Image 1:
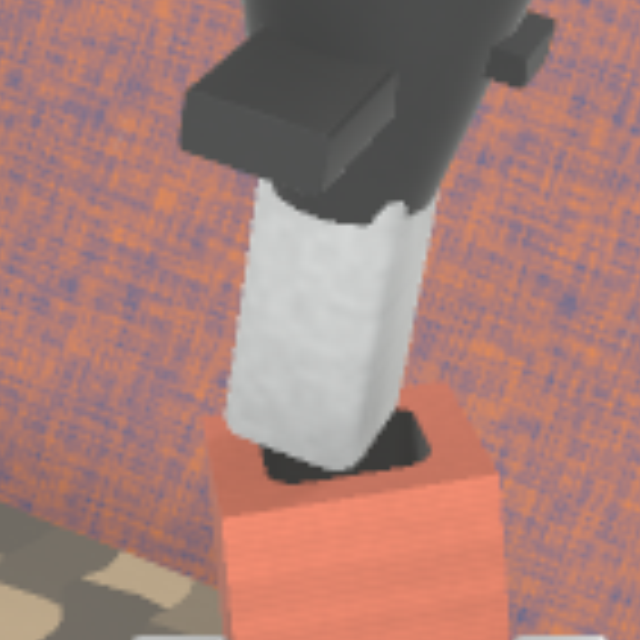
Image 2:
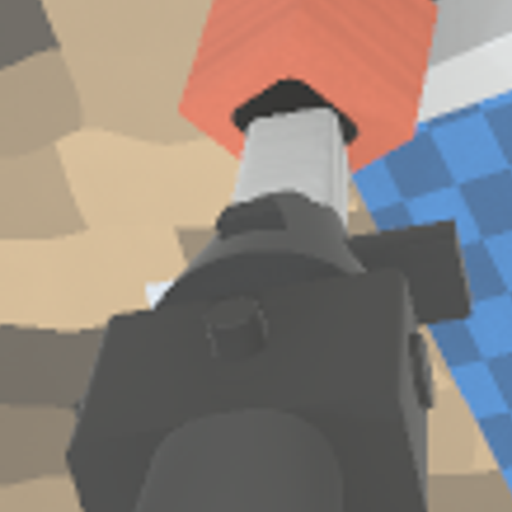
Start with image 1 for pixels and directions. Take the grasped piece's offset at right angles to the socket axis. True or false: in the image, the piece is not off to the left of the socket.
False
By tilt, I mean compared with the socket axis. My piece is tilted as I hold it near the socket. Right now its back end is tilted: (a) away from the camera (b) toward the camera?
b
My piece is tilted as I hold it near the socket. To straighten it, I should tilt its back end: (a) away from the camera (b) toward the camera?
a
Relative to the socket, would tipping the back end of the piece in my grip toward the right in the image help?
No
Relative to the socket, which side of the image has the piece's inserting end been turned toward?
Left
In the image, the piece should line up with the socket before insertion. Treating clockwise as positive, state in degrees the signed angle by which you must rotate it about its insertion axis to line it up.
-31°
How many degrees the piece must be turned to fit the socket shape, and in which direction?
31° counterclockwise
